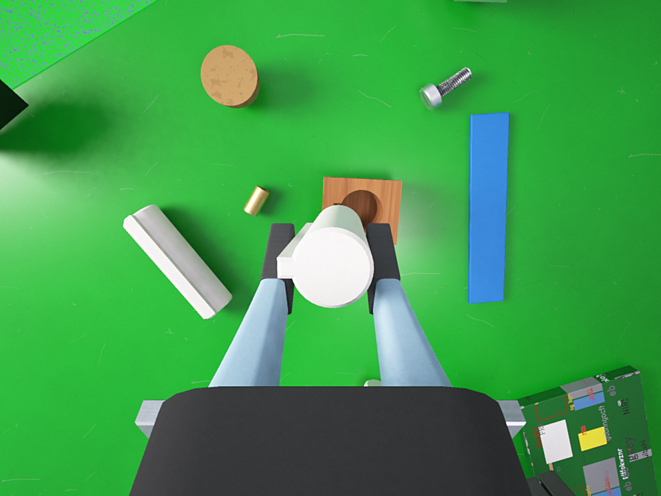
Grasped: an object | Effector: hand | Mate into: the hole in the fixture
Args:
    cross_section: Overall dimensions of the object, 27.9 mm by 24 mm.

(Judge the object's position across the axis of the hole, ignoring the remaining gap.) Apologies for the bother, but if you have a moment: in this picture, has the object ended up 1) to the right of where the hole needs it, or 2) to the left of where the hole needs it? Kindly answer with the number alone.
2
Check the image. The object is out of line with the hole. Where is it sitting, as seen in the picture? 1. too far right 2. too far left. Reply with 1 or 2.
2
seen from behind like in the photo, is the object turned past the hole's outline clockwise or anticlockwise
anticlockwise
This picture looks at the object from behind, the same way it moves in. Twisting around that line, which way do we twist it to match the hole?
Clockwise.
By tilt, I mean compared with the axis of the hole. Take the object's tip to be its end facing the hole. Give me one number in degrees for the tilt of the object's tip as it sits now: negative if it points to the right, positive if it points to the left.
-4°
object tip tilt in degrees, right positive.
4
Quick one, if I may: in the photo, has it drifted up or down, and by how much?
Down, 3.7 mm
